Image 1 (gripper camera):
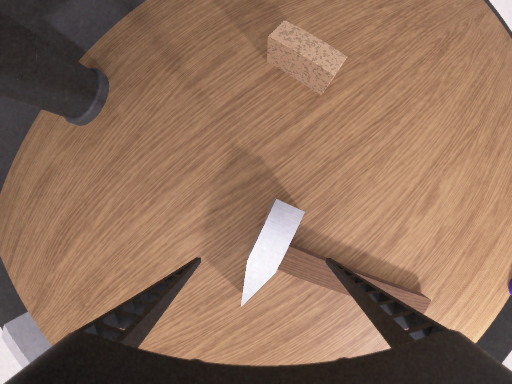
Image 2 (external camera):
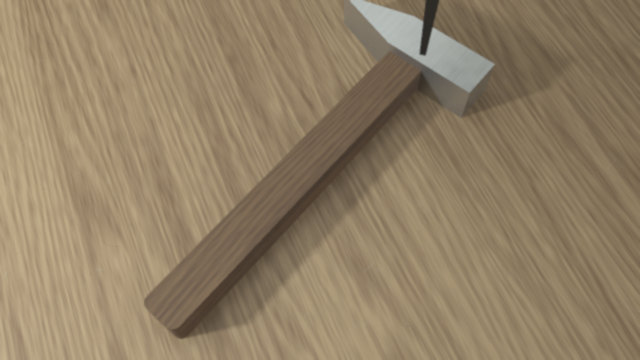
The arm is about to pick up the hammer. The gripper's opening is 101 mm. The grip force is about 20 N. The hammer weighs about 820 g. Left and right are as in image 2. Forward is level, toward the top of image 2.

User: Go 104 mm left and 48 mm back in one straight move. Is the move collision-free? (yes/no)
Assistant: yes
